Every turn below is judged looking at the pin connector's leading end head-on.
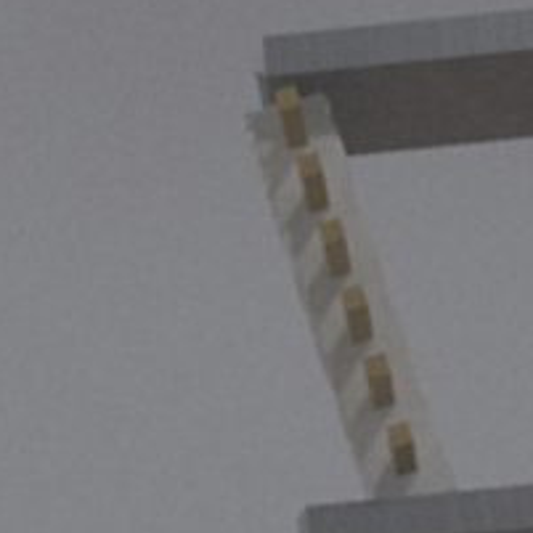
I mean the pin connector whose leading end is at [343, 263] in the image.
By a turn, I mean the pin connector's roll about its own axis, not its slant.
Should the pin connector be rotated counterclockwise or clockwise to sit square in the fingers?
clockwise

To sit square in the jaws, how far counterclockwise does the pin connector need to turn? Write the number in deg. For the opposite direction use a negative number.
-12
